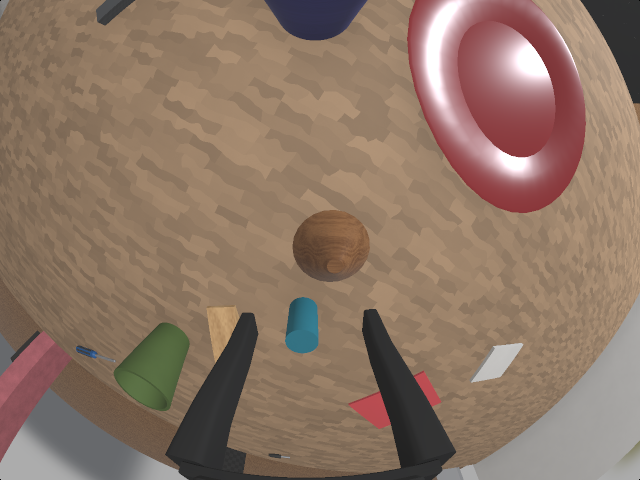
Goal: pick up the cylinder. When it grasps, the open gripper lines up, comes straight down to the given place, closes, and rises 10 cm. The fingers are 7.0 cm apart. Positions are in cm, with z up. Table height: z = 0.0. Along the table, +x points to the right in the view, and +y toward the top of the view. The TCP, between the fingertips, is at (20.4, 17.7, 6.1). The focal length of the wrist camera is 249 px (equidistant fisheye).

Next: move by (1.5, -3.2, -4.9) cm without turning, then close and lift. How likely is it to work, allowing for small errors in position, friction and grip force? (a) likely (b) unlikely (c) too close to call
c

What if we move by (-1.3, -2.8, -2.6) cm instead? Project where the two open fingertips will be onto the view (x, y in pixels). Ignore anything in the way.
(251, 330) and (338, 329)

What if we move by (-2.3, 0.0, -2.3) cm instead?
(232, 303) and (325, 303)

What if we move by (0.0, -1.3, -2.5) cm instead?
(264, 317) and (355, 314)
